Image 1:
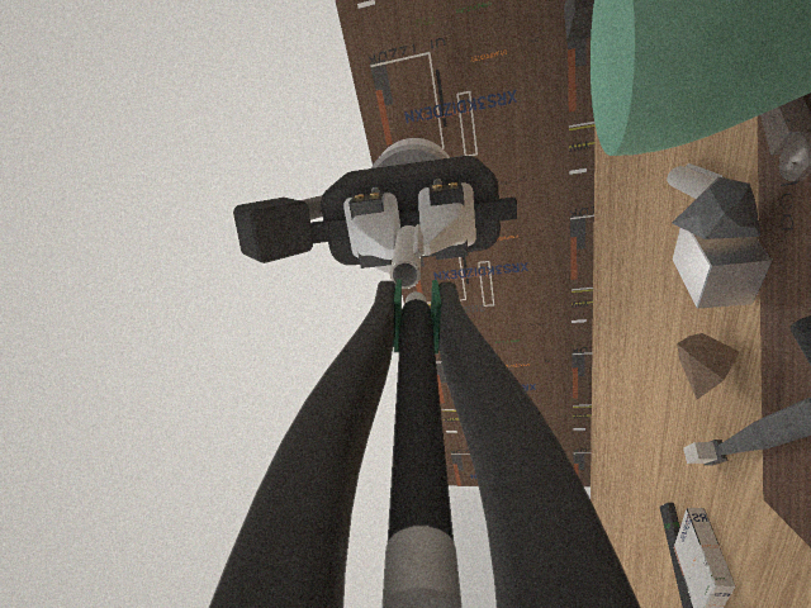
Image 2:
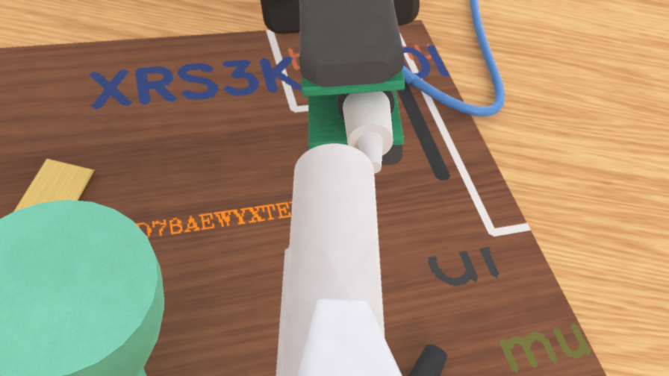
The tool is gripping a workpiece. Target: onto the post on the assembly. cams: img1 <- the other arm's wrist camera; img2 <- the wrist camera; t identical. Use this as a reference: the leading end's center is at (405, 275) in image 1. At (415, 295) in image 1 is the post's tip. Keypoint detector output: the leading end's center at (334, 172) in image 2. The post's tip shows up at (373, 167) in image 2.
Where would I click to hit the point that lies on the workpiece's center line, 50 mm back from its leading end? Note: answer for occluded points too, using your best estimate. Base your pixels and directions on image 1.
(408, 238)

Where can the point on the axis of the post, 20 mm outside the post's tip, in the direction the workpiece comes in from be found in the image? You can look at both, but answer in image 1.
(415, 277)

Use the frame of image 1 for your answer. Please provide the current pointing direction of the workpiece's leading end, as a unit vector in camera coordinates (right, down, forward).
[-0.03, 0.41, -0.91]

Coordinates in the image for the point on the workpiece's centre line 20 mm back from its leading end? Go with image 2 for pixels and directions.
(334, 282)

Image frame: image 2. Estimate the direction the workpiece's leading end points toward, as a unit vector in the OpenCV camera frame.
[0.00, -0.71, 0.71]

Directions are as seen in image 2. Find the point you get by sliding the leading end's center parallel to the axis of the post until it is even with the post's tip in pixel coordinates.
(333, 150)

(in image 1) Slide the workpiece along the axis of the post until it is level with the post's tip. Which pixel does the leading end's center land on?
(405, 279)

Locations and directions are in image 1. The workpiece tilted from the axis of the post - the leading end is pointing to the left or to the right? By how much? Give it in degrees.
Left, 1°

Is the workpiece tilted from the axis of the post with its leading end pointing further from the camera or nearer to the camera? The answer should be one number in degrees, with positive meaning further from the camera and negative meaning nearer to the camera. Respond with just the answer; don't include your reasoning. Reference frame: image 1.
2

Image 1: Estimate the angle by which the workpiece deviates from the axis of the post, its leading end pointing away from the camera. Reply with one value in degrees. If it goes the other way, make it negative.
2

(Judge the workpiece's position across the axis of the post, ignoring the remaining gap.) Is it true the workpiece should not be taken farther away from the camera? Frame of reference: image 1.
No

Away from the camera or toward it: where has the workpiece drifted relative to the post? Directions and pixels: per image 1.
Toward it
